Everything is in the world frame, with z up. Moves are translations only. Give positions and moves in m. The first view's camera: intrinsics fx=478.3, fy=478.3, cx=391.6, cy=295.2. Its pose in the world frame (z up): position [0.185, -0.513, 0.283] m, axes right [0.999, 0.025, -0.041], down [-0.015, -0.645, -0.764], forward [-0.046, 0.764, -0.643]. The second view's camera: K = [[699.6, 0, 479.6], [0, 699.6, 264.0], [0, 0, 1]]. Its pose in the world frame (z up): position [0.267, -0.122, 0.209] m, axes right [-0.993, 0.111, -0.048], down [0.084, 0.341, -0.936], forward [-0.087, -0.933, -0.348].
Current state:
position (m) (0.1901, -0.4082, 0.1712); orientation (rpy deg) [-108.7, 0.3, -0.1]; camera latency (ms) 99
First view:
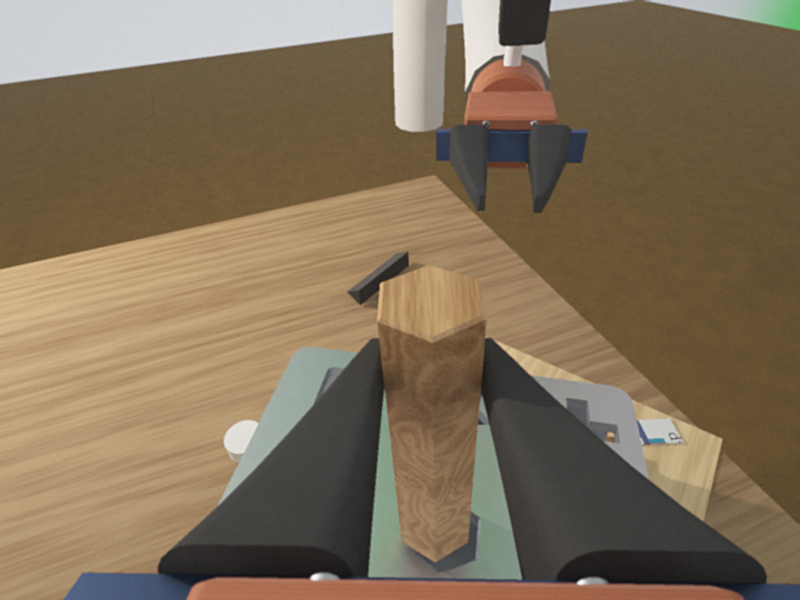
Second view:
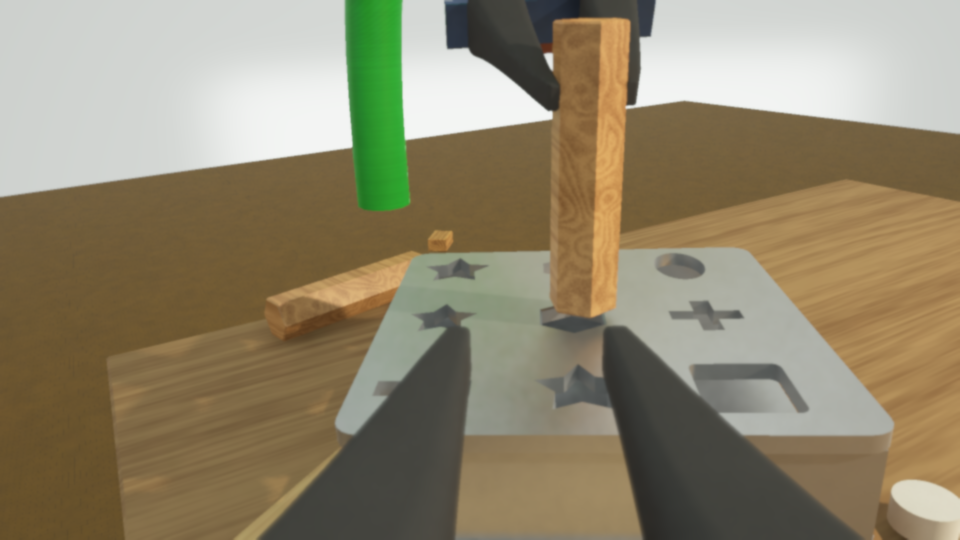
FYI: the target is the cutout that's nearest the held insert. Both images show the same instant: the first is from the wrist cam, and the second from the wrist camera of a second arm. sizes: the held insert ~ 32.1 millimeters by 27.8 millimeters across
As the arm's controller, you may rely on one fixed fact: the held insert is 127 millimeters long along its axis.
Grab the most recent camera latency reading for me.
99 ms

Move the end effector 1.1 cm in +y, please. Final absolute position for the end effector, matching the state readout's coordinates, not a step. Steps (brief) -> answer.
Now at (0.1901, -0.4082, 0.1712)
Move by (0.0000, 0.0110, 0.0000)
x: 0.1901 + 0.0000 = 0.1901
y: -0.4082 + 0.0110 = -0.3972
z: 0.1712 + 0.0000 = 0.1712
Answer: (0.1901, -0.3972, 0.1712)

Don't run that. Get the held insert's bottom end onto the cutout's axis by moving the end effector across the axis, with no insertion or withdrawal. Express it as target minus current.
(0.0046, -0.0005, 0.0000)
